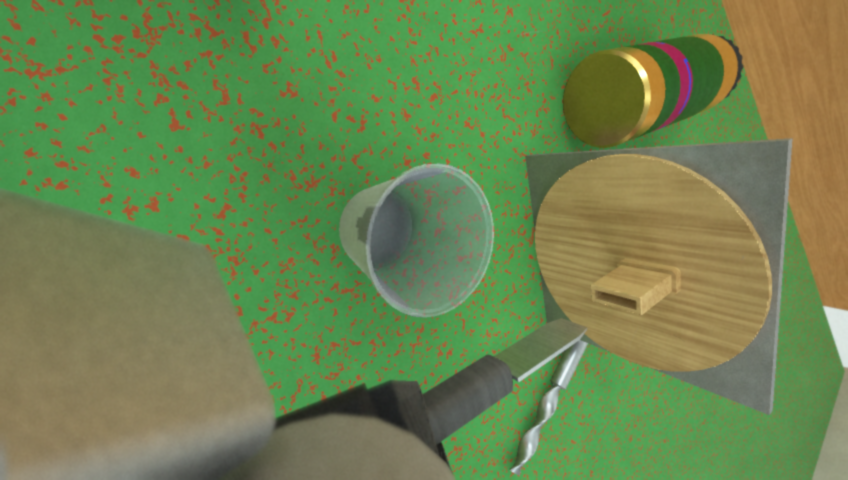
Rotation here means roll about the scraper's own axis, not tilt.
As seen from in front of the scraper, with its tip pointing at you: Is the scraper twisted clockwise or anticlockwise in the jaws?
Anticlockwise
